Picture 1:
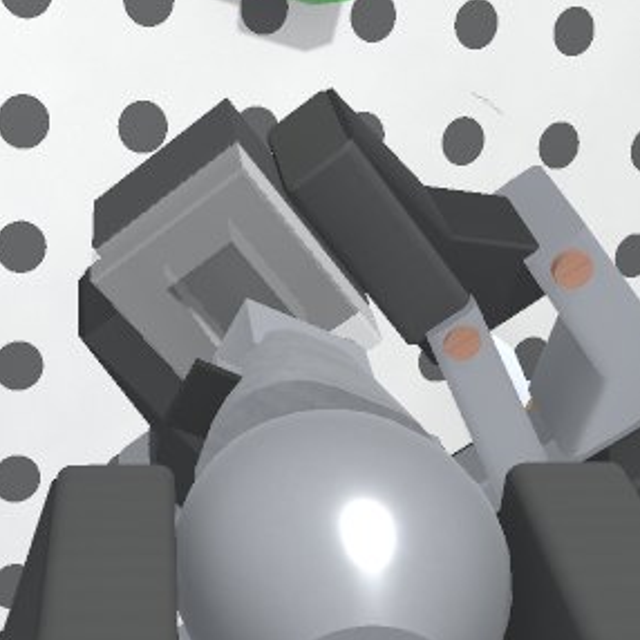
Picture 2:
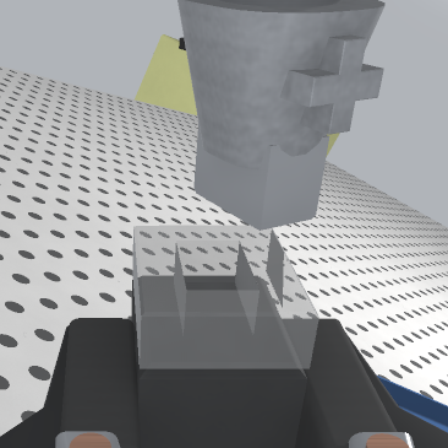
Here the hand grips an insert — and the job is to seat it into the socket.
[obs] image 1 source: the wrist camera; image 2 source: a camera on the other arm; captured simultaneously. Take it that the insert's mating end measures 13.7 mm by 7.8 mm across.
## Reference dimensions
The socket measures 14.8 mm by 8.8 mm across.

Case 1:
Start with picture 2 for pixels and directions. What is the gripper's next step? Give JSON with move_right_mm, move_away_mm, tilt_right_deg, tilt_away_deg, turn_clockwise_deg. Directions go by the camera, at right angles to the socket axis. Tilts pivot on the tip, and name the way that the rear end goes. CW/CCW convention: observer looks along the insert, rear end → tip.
{"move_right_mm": -3.8, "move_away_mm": 1.7, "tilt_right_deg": 0, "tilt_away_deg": 0, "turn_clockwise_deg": 26}
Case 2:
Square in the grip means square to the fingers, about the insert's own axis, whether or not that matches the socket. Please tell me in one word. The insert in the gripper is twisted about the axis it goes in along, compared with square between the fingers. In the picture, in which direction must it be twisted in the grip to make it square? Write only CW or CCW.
CCW
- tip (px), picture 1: [286, 350]
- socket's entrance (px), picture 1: [239, 313]
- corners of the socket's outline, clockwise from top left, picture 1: [165, 289], [231, 241], [311, 336], [247, 380]
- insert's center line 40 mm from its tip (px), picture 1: [348, 609]
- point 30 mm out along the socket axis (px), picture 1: [267, 470]
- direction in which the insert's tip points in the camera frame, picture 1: [-0.03, -0.56, 0.83]
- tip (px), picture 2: [251, 205]
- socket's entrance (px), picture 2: [214, 263]
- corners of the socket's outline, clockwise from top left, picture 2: [176, 240], [239, 240], [259, 290], [186, 290]
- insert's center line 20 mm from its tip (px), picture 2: [273, 25]
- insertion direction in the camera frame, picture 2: [0.01, 0.85, 0.52]
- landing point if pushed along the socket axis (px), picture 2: [243, 271]
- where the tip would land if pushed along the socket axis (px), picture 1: [277, 310]
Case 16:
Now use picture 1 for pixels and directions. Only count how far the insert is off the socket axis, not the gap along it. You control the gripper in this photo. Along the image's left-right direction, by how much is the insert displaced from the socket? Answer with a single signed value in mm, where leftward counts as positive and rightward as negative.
-4 mm
